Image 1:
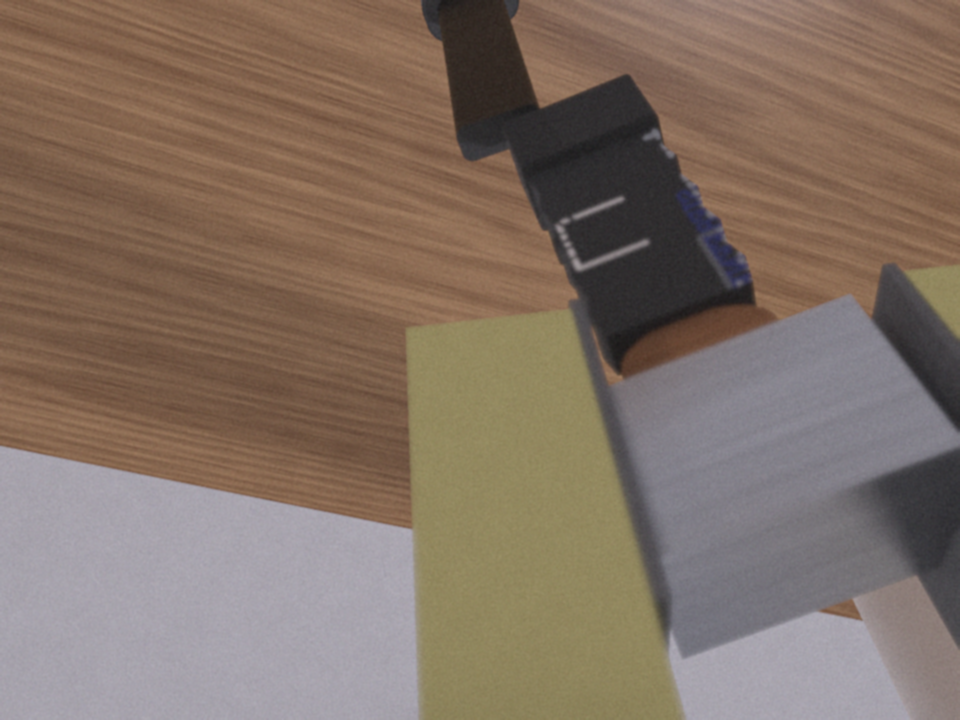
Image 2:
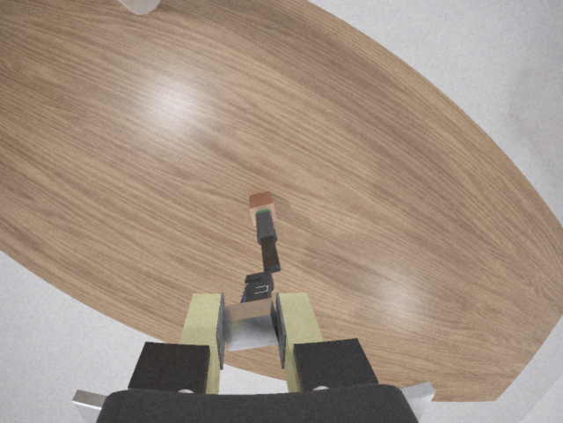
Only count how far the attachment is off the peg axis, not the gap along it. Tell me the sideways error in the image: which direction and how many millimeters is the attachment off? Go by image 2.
Left, 8.2 mm
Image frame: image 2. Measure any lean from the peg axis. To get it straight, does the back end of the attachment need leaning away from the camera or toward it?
Away from the camera
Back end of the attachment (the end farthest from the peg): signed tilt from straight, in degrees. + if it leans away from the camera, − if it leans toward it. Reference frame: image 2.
-8°
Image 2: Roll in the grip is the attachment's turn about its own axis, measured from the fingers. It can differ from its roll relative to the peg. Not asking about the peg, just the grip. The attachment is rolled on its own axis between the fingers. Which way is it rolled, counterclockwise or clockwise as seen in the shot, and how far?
Counterclockwise, 14°
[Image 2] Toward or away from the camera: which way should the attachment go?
Toward the camera
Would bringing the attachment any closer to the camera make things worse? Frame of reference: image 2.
No
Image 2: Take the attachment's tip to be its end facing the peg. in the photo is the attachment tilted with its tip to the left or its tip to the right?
right
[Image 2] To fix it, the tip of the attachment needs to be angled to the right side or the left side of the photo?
It needs to be angled to the left side.
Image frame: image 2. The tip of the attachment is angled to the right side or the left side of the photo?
It is angled to the right side.
